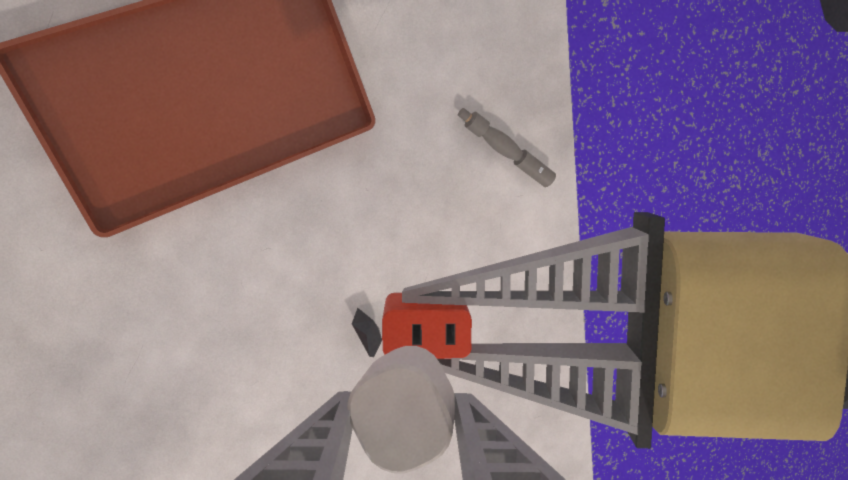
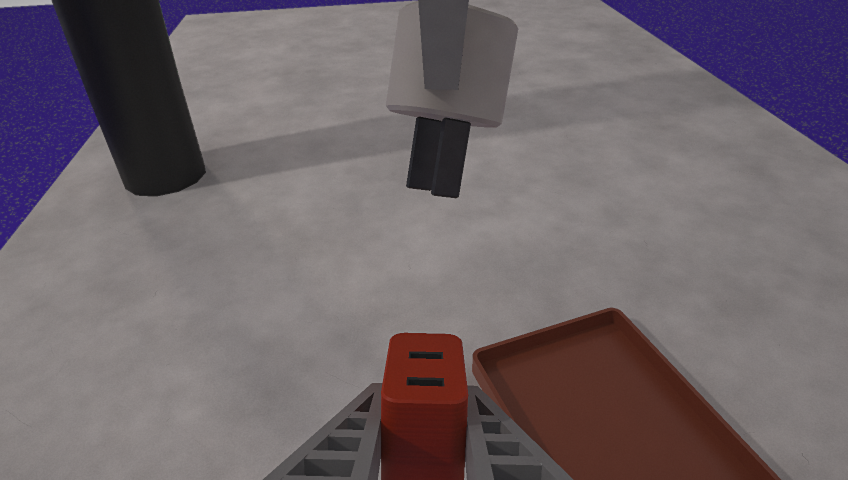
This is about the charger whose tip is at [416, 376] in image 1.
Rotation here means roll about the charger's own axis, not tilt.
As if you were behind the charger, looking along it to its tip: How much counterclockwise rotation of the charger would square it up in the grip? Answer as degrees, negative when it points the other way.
-29
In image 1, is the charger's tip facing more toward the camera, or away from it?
away
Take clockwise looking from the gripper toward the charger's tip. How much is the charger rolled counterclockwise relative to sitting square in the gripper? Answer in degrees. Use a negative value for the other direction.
29
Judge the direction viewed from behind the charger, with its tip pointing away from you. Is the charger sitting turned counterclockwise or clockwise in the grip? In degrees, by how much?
counterclockwise, 29 degrees
